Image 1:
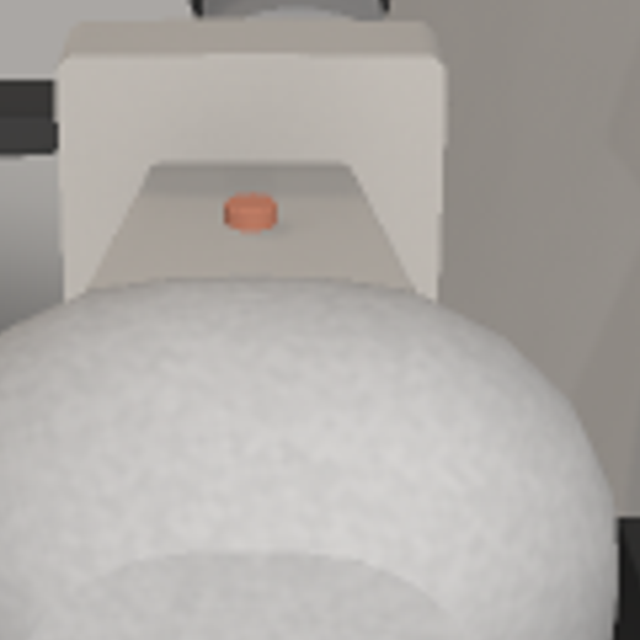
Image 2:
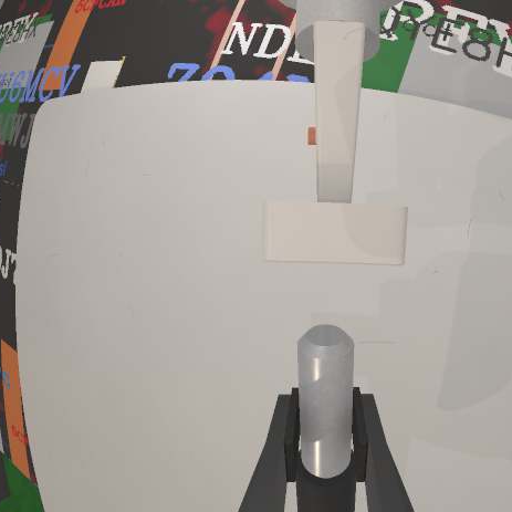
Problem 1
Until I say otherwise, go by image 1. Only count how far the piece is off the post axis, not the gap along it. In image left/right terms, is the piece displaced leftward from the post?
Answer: Yes

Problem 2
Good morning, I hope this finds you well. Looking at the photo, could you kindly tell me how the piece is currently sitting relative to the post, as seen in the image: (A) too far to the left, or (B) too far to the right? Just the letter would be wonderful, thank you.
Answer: A

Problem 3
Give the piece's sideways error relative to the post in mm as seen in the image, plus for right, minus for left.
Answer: -4.4 mm

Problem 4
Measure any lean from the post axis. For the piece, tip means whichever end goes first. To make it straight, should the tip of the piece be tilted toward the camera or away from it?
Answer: The tip should be tilted 2° away from the camera.

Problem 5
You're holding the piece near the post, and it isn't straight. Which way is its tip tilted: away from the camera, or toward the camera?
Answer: toward

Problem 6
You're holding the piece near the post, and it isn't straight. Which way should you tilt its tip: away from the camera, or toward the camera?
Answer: away

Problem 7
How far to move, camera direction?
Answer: 1.0 mm toward the camera.

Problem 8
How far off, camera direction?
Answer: 1.0 mm too far from the camera.
